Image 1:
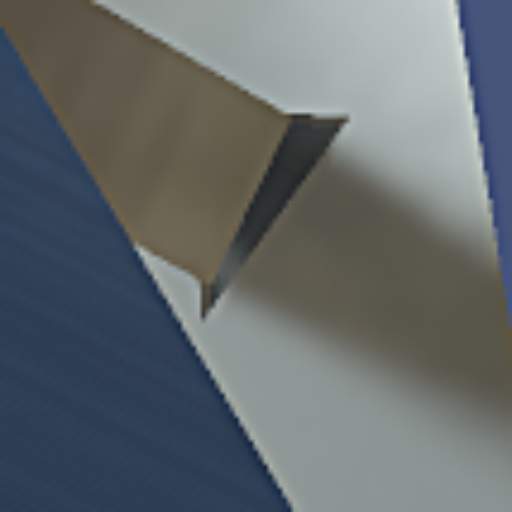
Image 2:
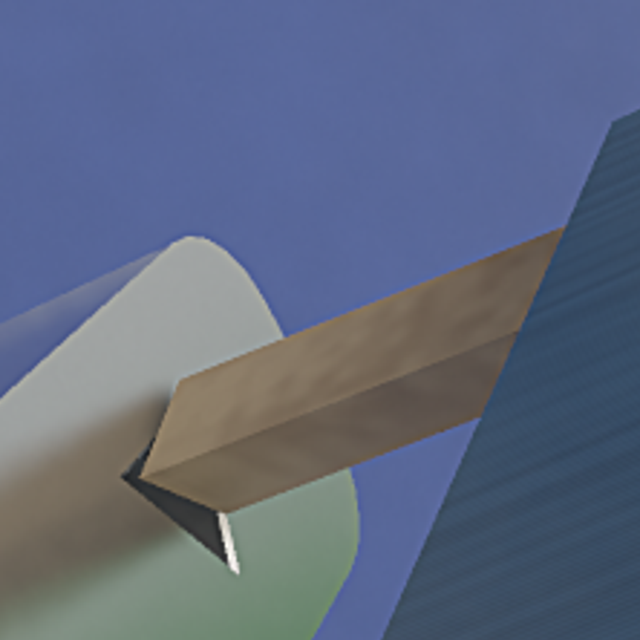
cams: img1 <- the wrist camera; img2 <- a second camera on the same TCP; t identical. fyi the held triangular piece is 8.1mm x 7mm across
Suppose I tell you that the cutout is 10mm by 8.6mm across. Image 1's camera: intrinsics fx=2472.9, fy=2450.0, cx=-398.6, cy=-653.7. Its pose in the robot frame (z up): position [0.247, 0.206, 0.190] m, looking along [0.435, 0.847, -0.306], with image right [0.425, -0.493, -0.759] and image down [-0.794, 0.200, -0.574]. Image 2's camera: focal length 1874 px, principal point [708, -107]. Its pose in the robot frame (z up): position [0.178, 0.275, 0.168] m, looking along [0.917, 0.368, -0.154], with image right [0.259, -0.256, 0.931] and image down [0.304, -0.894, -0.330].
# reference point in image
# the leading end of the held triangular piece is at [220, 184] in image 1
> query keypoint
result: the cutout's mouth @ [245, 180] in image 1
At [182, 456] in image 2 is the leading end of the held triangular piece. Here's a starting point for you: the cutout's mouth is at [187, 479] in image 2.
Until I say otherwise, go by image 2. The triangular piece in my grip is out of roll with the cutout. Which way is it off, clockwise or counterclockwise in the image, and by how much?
Counterclockwise, by 16°.
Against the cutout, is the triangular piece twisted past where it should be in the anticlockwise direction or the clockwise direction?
anticlockwise
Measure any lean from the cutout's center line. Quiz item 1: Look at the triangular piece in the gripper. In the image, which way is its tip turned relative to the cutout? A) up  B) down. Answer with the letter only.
A
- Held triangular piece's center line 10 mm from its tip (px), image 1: [51, 87]
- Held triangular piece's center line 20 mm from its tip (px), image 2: [495, 334]
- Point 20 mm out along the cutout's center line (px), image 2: [496, 342]
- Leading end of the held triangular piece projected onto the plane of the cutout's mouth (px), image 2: [178, 458]
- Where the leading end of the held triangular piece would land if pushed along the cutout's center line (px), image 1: [225, 186]
